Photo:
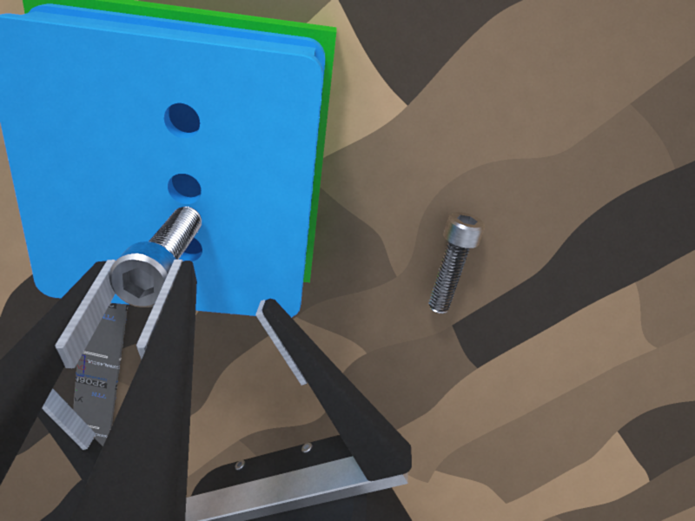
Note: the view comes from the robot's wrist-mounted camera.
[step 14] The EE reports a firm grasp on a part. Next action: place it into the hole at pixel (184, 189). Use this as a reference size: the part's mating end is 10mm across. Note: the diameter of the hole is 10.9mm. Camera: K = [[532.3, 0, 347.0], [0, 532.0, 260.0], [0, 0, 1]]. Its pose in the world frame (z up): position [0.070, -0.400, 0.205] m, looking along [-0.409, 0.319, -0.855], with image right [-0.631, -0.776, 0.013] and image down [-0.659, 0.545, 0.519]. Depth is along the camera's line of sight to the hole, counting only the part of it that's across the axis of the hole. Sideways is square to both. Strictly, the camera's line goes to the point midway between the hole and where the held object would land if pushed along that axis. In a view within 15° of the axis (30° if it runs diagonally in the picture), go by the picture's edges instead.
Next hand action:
Swing the part's tail end 4° right and 5° away from the camera, pivoting on its tip. Move the part 0.0056 m left and 0.0079 m toward the camera. Then slide it straight in.
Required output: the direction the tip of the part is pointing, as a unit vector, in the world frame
[-0.09, 0.06, -0.99]
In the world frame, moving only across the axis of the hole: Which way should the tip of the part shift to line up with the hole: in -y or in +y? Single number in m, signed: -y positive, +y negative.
0.0060
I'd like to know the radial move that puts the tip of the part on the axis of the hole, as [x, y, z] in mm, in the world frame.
[7.7, -6.0, 0.0]
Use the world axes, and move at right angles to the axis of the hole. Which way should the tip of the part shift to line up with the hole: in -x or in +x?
+x
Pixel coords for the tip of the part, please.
(187, 219)
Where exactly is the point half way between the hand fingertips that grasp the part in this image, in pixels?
(148, 269)
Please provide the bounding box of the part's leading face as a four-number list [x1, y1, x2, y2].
[172, 206, 201, 233]
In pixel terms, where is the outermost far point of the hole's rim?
(177, 201)
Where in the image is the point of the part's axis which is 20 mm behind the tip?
(168, 243)
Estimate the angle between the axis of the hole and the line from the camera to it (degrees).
28°
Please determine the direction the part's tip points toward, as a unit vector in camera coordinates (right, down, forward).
[0.00, -0.42, 0.91]
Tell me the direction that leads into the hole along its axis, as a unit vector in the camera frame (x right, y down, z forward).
[-0.01, -0.52, 0.85]
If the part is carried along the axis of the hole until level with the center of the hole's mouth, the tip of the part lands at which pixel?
(189, 215)
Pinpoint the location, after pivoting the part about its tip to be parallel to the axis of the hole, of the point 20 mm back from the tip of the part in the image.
(171, 250)
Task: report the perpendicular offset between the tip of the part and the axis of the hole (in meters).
0.0097 m
